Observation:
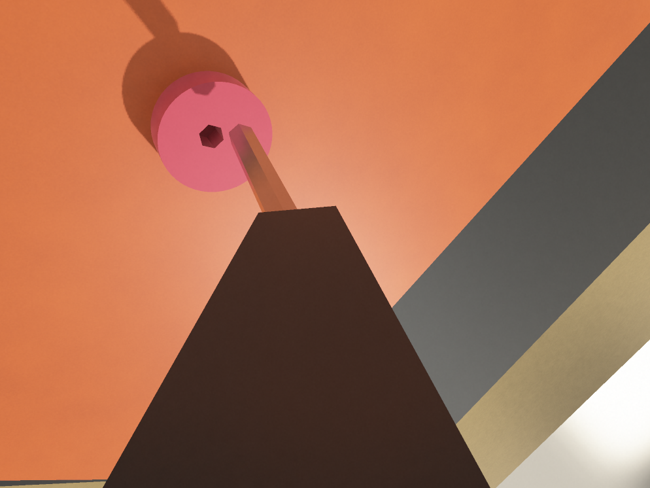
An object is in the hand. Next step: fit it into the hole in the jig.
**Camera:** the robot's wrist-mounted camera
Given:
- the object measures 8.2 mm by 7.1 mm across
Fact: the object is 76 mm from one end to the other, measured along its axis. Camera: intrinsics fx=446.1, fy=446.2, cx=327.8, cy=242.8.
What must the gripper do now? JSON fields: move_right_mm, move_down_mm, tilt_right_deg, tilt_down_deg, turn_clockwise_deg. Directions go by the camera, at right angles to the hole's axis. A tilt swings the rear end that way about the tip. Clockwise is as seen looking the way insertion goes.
{"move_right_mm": -6.6, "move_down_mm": 4.2, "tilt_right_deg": 7, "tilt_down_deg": 0, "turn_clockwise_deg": 1}
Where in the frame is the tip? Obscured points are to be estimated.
[240, 135]
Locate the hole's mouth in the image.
[211, 136]
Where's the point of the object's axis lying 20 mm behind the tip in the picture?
[255, 163]
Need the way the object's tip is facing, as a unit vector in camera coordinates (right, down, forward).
[-0.35, -0.58, 0.74]
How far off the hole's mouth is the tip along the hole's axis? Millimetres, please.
12.4 mm
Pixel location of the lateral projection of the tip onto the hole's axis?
[222, 151]
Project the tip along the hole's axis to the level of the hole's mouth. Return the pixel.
[229, 121]
